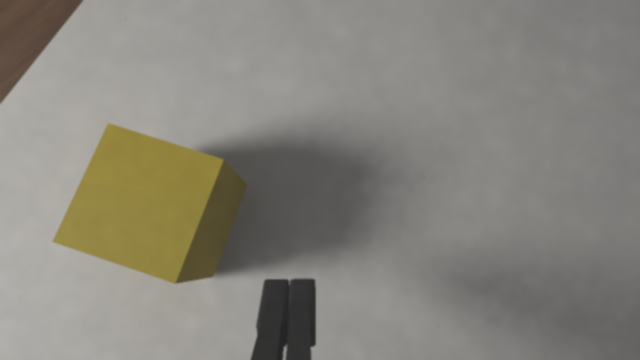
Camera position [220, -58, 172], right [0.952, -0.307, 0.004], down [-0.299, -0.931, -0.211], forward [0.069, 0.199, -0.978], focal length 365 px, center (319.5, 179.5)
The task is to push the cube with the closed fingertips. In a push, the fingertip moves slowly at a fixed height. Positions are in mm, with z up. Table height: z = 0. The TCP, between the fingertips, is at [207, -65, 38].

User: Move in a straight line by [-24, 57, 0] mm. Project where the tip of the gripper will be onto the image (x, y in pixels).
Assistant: [185, 159]

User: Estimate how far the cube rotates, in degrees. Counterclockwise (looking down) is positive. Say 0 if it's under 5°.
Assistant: 30

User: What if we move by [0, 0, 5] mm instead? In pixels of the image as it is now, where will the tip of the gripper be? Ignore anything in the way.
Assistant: [289, 290]

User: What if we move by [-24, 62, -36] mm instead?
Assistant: [210, 171]

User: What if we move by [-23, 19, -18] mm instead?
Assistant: [226, 258]

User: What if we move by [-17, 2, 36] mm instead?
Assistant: [211, 313]

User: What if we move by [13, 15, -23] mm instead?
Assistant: [312, 241]
